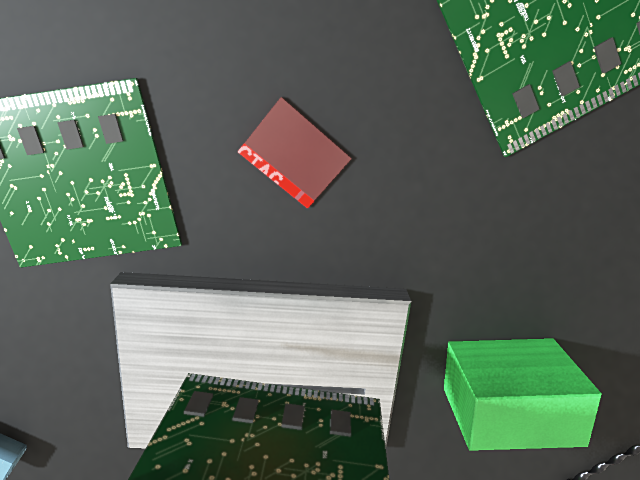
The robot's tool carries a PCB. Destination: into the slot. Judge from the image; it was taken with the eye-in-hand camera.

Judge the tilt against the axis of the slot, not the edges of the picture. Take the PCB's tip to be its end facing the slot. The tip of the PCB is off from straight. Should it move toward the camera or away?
toward
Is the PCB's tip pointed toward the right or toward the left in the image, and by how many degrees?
Toward the right, 4°
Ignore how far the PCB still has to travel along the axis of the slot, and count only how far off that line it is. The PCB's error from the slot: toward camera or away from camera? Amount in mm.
Toward camera, 25.3 mm.
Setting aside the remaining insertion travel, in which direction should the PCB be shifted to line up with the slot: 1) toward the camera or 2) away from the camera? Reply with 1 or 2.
2
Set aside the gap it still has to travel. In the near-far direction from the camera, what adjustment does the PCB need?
Move it farther from the camera.
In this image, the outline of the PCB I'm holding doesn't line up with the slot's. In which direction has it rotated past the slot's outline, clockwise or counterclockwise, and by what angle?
Clockwise, 2°.
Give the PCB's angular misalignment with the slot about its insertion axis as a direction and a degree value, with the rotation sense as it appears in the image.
clockwise 2 deg
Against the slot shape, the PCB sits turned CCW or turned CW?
CW
